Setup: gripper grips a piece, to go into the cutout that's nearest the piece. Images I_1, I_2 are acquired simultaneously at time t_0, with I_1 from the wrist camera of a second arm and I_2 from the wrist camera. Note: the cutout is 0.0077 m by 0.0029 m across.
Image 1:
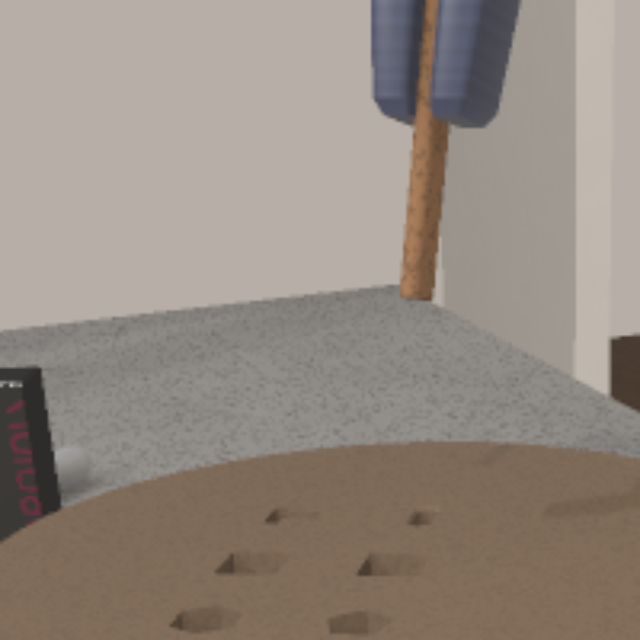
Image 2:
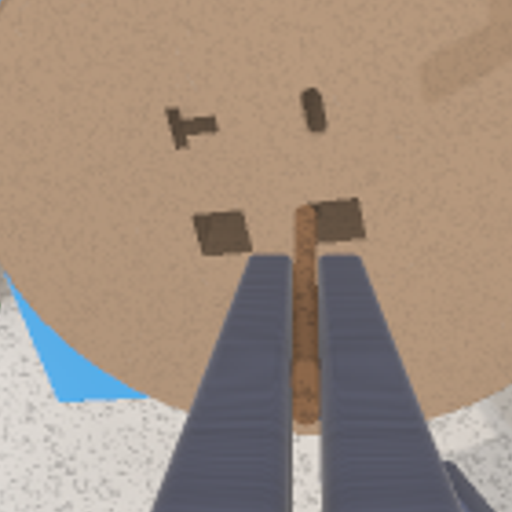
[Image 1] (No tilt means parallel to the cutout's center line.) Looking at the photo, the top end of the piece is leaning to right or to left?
right
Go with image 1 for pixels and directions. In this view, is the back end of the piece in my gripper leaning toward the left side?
No
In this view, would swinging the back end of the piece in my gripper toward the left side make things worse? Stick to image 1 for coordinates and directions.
No
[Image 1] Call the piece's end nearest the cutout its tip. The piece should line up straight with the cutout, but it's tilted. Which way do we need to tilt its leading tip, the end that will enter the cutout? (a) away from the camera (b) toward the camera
a
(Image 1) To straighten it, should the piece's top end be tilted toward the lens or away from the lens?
Toward the lens, 11 degrees.
